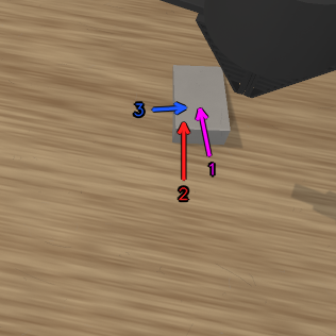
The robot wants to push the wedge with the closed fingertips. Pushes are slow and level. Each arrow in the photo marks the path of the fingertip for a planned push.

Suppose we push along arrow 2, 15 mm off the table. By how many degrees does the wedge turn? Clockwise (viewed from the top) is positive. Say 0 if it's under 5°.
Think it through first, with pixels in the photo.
The push goes from (183, 178) to (183, 124).
In the photo, it goes mostly up.
The center of mass is at (199, 109).
The push's line passes left of the center of mass.
Pushing up, left of the center of mass, turns it clockwise.
Answer: 18
